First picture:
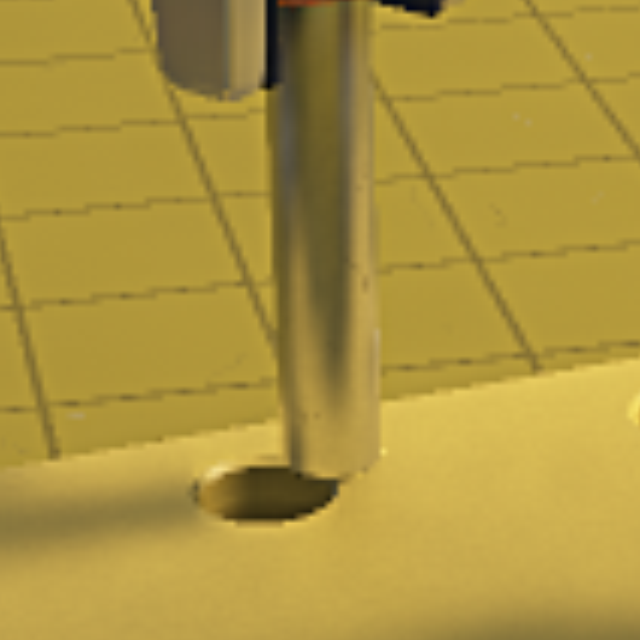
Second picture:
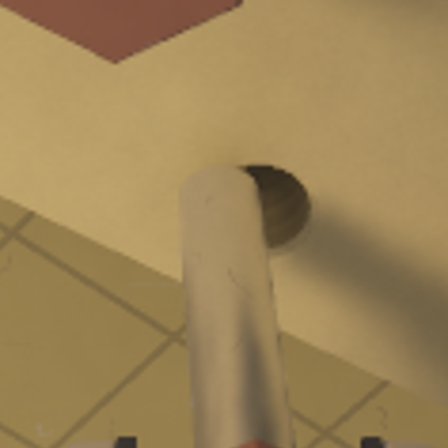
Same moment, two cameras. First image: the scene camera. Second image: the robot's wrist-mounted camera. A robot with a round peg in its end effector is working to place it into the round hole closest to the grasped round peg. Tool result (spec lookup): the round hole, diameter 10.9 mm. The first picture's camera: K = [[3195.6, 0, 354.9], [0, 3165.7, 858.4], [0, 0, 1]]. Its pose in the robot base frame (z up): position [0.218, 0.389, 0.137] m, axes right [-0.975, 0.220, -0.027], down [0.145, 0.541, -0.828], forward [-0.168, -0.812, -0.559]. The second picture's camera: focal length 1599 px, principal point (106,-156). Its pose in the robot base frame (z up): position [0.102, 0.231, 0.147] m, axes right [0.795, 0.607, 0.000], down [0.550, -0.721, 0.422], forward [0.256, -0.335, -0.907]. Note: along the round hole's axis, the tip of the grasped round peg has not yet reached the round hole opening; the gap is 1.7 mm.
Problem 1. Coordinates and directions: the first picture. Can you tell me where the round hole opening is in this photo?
(265,488)
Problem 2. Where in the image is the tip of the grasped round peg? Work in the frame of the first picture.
(331,463)
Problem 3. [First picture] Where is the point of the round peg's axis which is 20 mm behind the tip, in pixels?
(323,235)
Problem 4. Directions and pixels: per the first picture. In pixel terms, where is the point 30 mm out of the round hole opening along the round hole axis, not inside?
(248,141)
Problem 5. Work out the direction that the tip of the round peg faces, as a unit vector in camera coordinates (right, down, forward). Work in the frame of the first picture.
[0.03, 0.83, 0.56]
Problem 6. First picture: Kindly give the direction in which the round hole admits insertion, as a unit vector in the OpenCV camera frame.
[0.03, 0.83, 0.56]
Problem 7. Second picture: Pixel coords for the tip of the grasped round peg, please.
(218,194)
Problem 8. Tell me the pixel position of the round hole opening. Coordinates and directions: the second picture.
(258,212)
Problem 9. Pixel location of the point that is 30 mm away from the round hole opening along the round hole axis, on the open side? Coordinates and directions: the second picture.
(288,434)
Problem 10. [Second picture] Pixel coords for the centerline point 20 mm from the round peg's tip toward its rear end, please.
(232,334)
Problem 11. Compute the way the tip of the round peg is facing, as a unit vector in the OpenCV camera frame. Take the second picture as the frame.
[0.00, -0.42, 0.91]
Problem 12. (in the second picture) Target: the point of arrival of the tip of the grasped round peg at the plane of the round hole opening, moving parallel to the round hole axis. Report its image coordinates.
(217,183)
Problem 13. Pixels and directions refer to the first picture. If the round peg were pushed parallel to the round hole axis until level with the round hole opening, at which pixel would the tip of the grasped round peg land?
(332,482)
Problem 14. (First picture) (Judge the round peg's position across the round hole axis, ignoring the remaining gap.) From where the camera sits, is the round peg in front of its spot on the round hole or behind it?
behind
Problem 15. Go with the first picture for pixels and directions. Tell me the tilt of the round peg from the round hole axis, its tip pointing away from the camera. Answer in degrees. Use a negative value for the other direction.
0
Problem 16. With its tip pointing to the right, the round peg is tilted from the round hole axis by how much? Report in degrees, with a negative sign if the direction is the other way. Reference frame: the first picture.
0
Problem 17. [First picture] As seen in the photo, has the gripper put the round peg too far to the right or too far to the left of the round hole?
It has put it too far to the right.
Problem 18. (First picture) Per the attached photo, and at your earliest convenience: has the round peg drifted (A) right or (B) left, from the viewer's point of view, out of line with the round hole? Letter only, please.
A
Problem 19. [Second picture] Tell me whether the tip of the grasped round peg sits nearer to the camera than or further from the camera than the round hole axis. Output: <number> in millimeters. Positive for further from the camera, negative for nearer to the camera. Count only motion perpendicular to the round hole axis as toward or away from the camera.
-4.1
